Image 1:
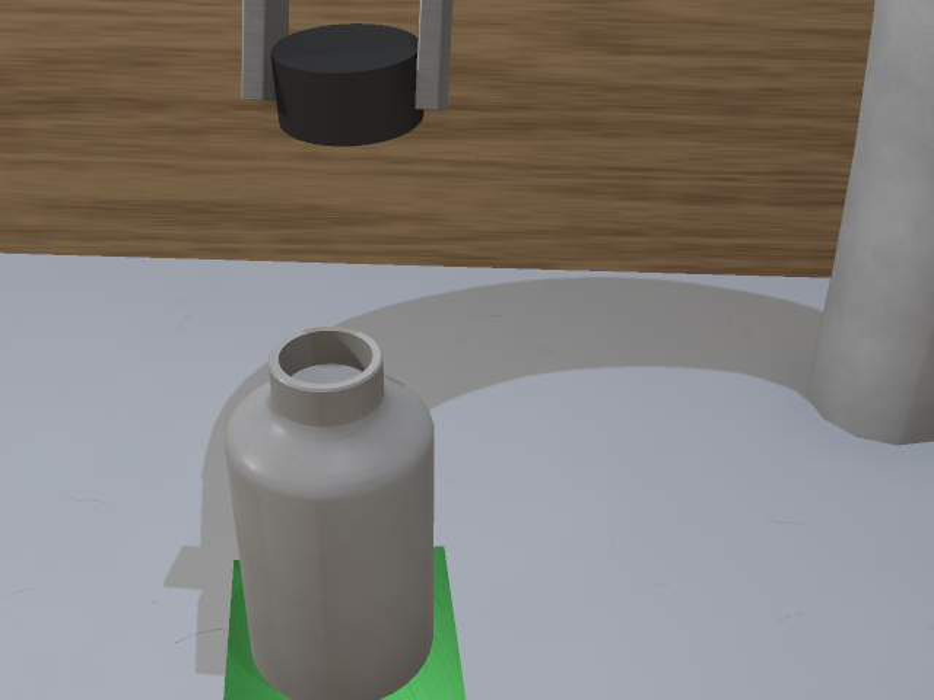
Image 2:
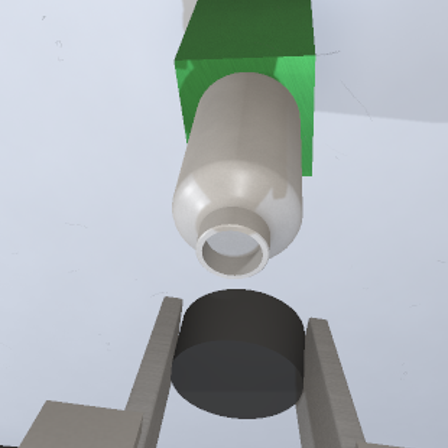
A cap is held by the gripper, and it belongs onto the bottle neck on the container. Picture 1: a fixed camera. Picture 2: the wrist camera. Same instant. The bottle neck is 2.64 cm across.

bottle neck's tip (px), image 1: [325, 356]
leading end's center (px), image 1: [351, 117]
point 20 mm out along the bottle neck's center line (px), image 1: [321, 281]
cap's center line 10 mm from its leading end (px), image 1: [348, 73]
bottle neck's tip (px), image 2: [232, 254]
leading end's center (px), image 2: [243, 331]
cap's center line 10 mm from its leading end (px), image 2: [238, 362]
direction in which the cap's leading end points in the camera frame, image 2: [0.10, -0.67, 0.73]
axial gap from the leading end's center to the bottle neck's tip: 50.2 mm
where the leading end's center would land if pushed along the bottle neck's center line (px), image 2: [253, 211]
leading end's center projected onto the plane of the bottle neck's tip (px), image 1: [359, 310]
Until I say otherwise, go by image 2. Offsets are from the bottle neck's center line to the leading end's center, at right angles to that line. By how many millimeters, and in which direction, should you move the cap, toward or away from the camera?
20.1 mm away from the camera
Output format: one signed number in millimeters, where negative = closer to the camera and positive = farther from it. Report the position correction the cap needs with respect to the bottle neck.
20.1
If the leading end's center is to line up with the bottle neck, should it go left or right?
left
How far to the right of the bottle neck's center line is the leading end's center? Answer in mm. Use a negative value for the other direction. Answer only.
+5.6
